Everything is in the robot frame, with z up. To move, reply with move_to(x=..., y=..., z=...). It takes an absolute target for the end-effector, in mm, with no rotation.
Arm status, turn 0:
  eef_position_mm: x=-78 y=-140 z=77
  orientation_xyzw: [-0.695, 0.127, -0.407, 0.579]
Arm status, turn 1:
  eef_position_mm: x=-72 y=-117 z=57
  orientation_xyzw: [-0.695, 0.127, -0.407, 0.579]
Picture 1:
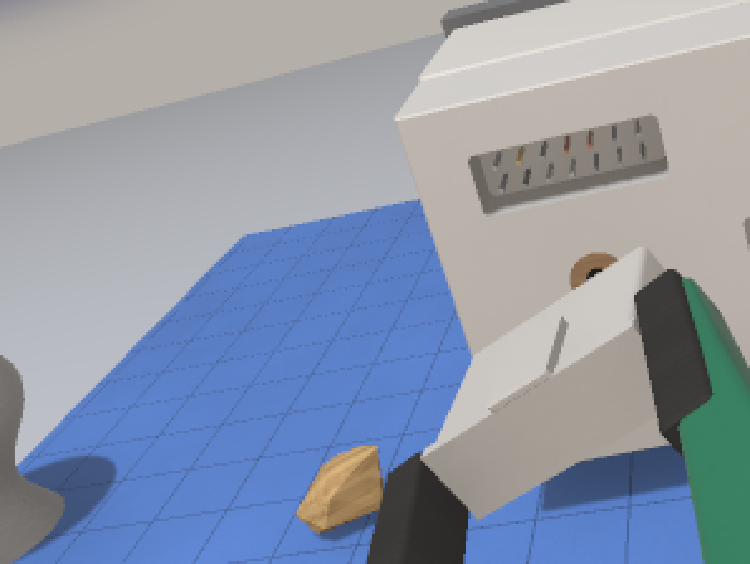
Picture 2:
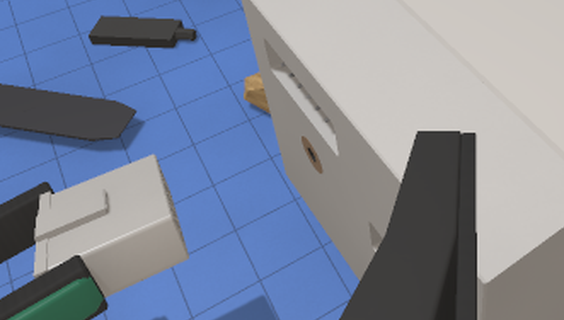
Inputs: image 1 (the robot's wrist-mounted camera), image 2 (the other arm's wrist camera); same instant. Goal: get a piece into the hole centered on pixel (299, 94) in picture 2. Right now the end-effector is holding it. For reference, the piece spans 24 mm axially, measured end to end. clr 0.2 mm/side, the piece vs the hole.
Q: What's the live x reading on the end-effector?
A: -72

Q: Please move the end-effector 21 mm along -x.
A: move_to(x=-93, y=-117, z=57)

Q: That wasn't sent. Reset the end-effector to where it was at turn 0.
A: move_to(x=-78, y=-140, z=77)

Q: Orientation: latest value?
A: [-0.695, 0.127, -0.407, 0.579]
